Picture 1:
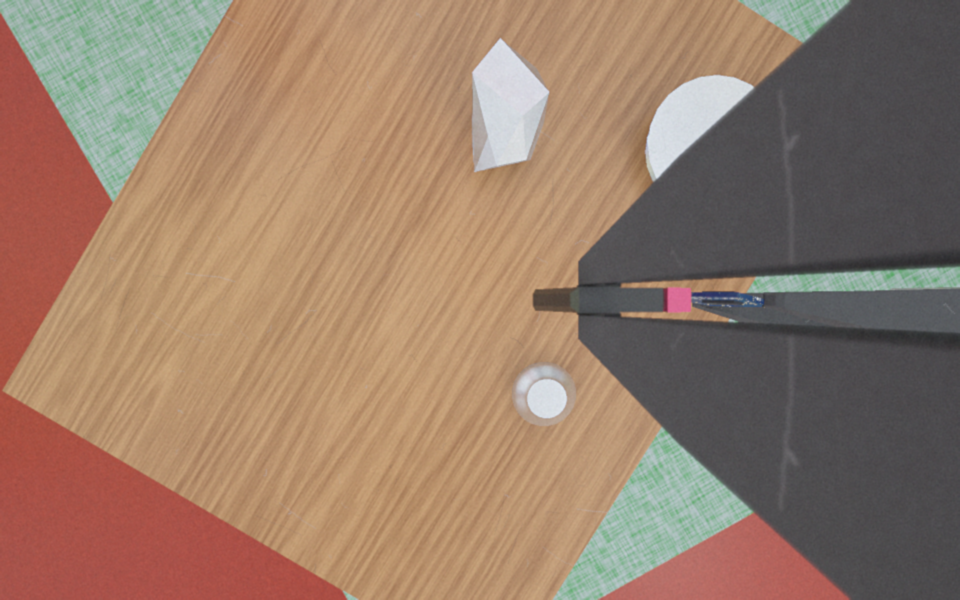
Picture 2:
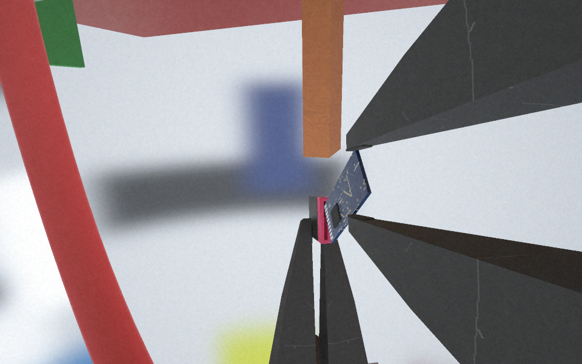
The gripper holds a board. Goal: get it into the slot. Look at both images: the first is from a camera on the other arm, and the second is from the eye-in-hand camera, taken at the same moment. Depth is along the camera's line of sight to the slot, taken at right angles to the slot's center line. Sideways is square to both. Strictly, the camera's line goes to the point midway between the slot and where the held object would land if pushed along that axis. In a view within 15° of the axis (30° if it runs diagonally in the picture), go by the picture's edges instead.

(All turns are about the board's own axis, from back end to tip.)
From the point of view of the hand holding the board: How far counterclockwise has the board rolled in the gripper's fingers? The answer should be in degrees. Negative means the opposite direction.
-1.3
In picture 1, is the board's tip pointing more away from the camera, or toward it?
toward
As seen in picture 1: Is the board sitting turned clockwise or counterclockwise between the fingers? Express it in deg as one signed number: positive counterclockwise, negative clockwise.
1.3
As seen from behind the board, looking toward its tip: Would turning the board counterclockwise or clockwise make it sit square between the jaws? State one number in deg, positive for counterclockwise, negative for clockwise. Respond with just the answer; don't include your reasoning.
1.3
